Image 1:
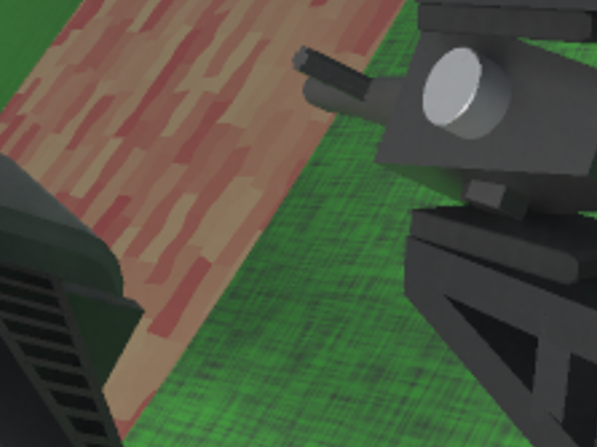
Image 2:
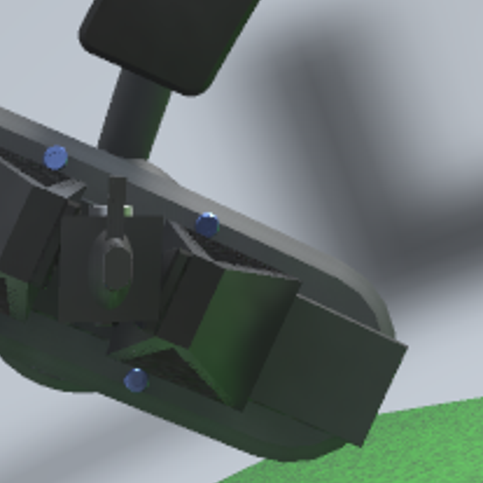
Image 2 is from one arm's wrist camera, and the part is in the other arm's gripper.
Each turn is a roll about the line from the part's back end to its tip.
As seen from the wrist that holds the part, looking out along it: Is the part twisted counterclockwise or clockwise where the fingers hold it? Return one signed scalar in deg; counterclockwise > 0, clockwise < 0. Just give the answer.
-23.0
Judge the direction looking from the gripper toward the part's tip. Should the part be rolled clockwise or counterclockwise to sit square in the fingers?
counterclockwise
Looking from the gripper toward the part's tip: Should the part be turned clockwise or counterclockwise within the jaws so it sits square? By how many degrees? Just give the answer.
counterclockwise, 23.0 degrees
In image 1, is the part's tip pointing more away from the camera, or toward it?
away
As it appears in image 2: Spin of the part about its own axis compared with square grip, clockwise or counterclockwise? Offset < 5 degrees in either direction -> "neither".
counterclockwise
